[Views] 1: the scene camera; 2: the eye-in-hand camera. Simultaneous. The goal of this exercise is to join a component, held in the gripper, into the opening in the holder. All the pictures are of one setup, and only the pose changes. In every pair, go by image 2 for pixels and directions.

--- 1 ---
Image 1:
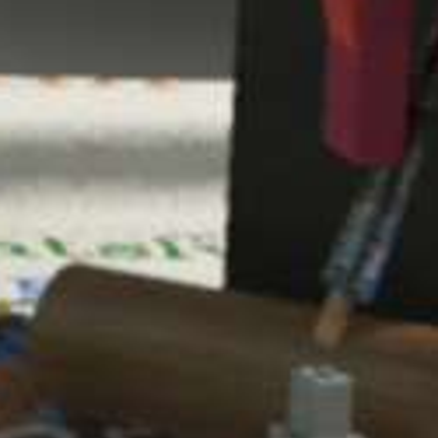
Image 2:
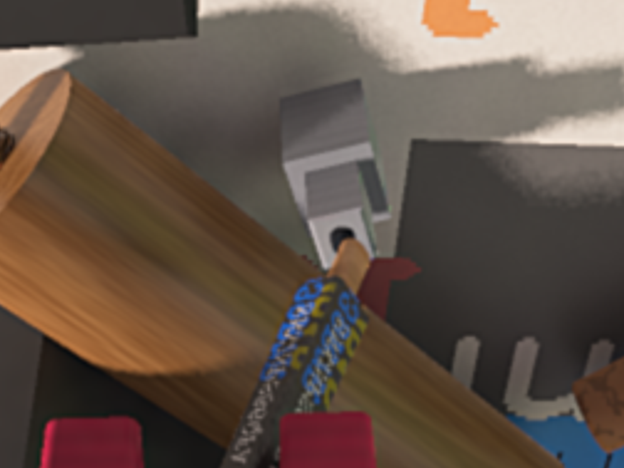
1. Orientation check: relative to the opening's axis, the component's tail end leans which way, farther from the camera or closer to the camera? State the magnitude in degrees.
Farther, 1.1°
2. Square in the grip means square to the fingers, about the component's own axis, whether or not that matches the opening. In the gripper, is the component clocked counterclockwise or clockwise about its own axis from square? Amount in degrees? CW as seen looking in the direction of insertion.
Counterclockwise, 32.6°
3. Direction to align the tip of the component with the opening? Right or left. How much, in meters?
Left, 0.001 m
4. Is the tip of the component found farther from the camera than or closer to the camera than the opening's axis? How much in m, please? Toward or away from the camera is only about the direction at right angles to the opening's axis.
Closer, 0.003 m
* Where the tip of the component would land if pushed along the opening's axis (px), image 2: (352,220)
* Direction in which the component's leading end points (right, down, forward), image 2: [0.33, -0.63, 0.70]

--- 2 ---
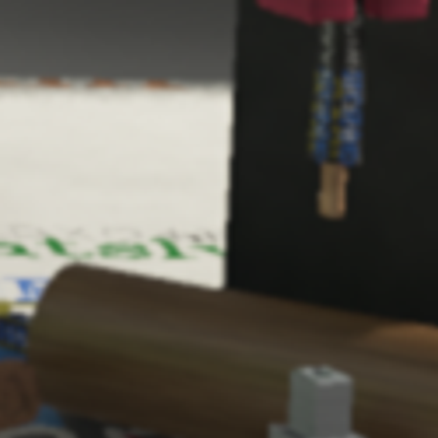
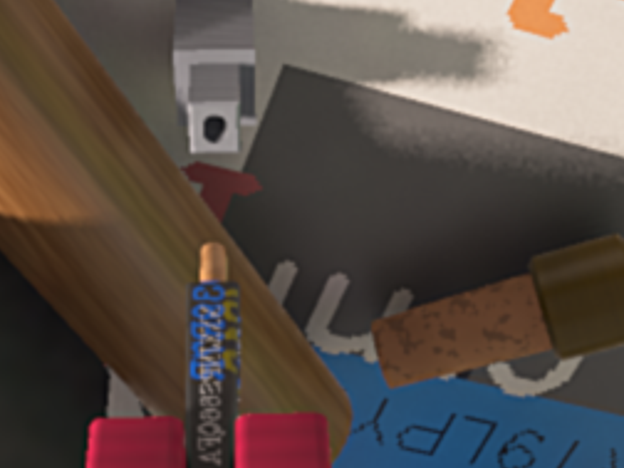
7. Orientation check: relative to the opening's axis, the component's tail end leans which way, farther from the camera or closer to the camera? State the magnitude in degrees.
0.0°
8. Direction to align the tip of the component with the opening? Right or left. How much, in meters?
0.000 m
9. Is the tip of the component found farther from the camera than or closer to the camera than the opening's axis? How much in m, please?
0.000 m
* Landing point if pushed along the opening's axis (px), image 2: (214,129)
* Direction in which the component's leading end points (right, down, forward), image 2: [-0.03, -0.62, 0.78]

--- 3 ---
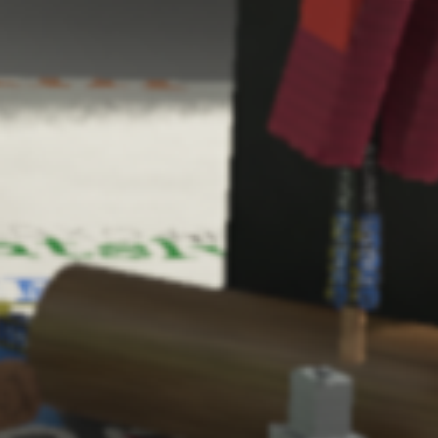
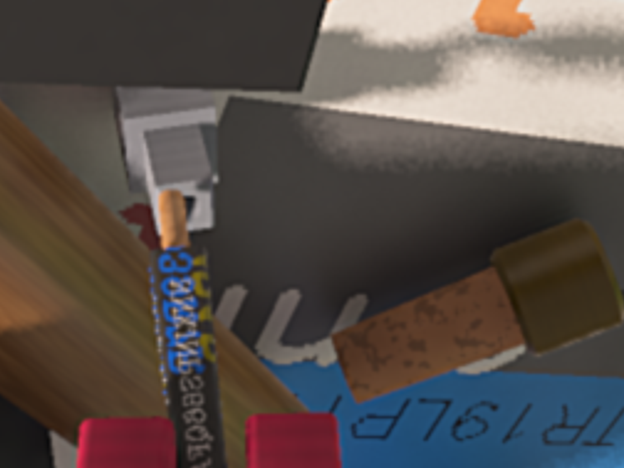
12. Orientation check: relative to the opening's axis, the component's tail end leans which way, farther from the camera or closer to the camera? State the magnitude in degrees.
Farther, 8.1°
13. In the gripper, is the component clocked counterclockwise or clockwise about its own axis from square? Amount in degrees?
Clockwise, 2.0°
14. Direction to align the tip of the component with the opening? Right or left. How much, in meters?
Right, 0.001 m
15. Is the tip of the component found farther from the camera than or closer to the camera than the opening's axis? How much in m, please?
Closer, 0.005 m
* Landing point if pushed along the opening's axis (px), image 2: (166,180)
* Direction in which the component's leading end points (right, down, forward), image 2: [-0.13, -0.82, 0.56]

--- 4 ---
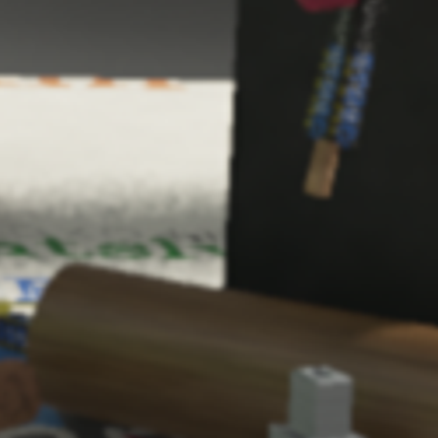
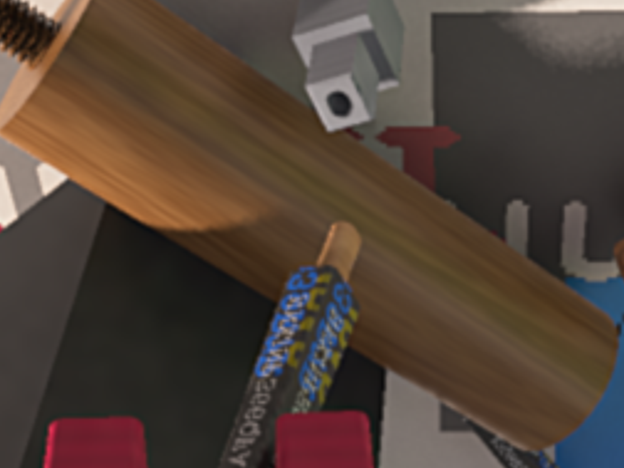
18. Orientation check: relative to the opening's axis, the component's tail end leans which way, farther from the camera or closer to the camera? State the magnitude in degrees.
Farther, 5.3°
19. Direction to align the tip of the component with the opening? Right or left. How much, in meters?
Left, 0.003 m
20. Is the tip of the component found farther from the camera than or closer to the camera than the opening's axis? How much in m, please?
Closer, 0.004 m
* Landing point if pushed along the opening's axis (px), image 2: (366,77)
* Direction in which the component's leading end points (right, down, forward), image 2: [0.30, -0.70, 0.65]
